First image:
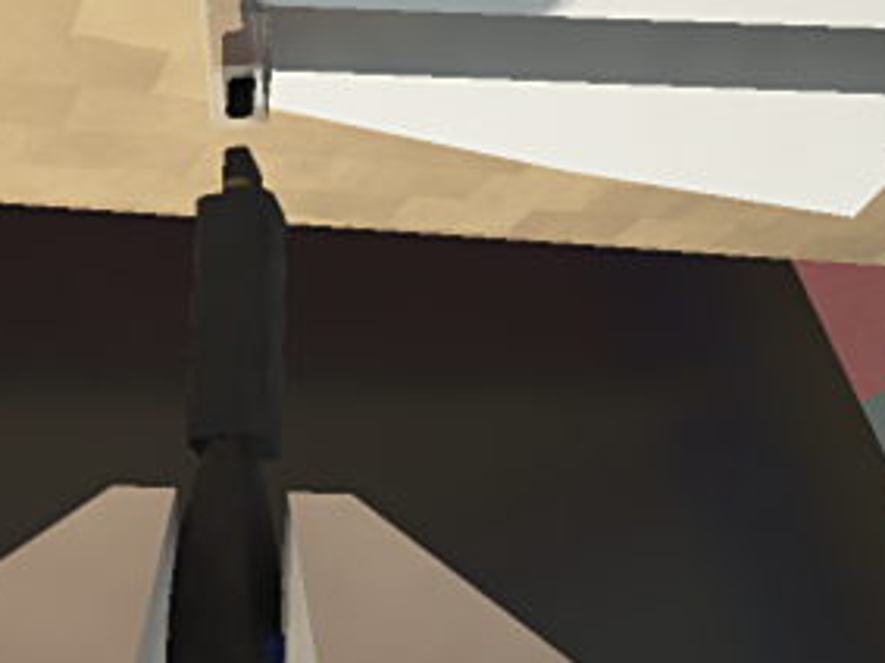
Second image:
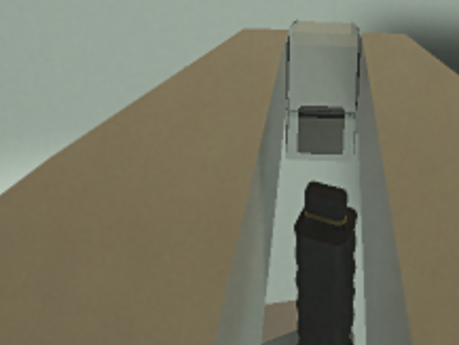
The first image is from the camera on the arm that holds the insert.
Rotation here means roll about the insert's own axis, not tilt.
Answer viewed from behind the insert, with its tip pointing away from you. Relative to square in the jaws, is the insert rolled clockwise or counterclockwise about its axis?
counterclockwise
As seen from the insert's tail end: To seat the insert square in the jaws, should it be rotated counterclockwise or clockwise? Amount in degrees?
clockwise, 18°
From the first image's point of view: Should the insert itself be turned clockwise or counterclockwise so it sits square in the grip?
clockwise
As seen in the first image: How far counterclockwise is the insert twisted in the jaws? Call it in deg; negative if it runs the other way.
+18
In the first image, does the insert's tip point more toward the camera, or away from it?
away
